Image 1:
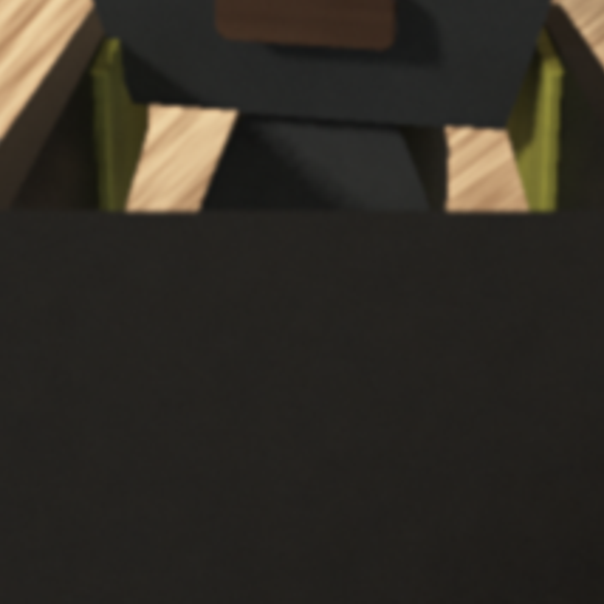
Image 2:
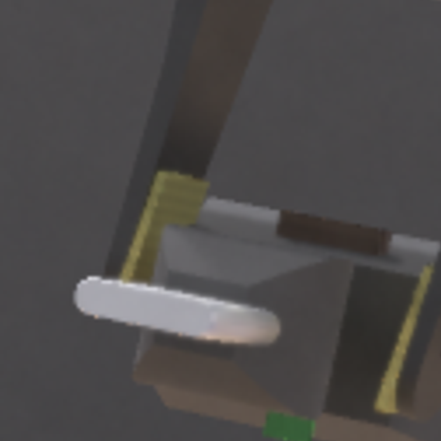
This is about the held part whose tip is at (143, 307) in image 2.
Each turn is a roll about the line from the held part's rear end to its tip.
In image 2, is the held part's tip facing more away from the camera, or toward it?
toward

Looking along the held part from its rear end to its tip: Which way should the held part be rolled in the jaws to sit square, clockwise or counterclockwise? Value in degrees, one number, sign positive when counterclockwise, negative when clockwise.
8

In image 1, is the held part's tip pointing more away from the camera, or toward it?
away

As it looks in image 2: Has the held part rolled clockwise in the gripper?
no
